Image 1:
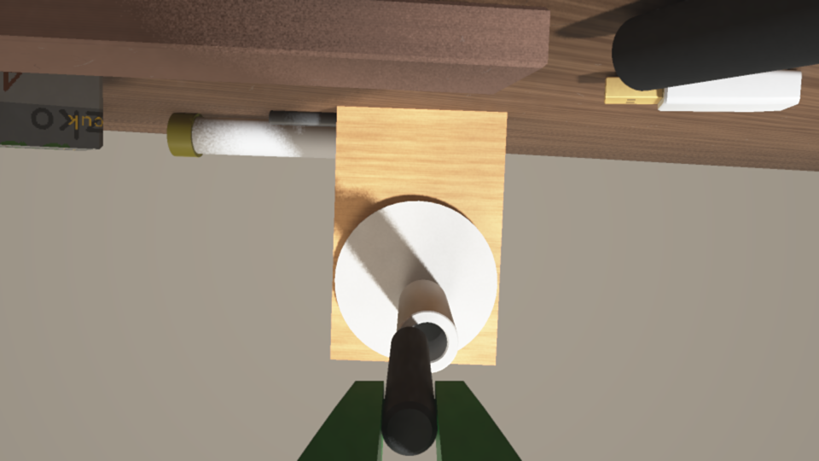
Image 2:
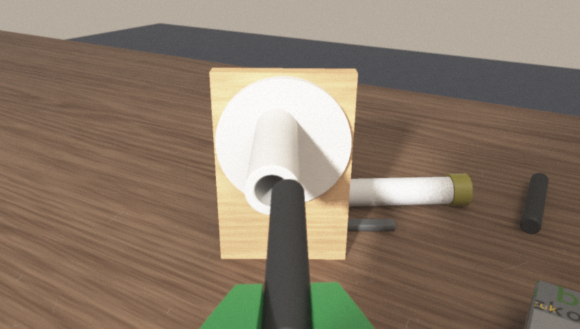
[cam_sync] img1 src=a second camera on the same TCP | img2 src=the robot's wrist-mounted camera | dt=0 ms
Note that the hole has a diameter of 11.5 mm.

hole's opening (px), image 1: x=427, y=342
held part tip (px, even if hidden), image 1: x=409, y=344
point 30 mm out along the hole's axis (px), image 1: x=430, y=372
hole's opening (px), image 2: x=272, y=191
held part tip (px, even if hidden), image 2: x=287, y=192
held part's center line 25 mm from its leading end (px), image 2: x=287, y=235
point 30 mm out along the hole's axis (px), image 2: x=268, y=244
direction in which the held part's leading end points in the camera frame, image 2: [0.00, -0.42, 0.91]
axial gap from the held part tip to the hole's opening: 1.2 mm
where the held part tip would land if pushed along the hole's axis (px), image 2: x=287, y=190
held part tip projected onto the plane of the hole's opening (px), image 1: x=409, y=343
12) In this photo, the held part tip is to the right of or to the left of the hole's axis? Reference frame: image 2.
right
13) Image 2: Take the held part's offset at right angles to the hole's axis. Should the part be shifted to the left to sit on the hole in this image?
Yes
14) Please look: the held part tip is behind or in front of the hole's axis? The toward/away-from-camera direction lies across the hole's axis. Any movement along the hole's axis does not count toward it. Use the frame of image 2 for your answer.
in front
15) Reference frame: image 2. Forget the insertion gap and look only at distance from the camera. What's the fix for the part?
Move it away from the camera.
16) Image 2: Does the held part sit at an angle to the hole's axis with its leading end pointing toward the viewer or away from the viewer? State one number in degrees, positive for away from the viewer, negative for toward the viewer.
0
